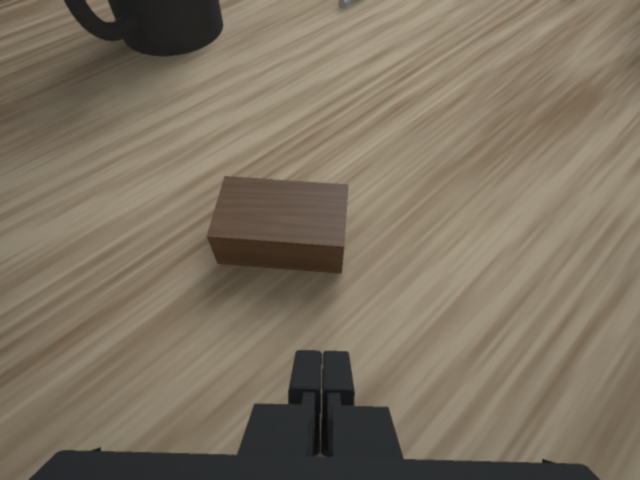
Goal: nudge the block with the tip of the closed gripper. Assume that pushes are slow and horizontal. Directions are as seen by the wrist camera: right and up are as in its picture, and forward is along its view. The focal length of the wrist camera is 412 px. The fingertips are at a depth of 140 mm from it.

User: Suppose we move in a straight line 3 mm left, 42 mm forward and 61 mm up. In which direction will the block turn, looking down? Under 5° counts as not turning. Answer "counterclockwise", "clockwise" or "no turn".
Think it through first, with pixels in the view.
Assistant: The push goes from (321, 378) to (314, 207).
In the view, it goes mostly up.
The center of mass is at (282, 224).
The push's line passes right of the center of mass.
Pushing up, right of the center of mass, turns it counterclockwise.
Answer: counterclockwise

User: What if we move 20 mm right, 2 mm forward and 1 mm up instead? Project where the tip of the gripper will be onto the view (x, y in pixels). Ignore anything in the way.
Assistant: (378, 375)

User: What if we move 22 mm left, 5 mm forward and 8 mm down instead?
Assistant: (259, 396)

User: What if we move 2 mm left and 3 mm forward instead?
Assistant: (315, 375)

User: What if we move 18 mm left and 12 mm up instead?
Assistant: (267, 343)

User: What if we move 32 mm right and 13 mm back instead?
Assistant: (425, 393)

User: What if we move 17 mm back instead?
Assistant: (322, 398)
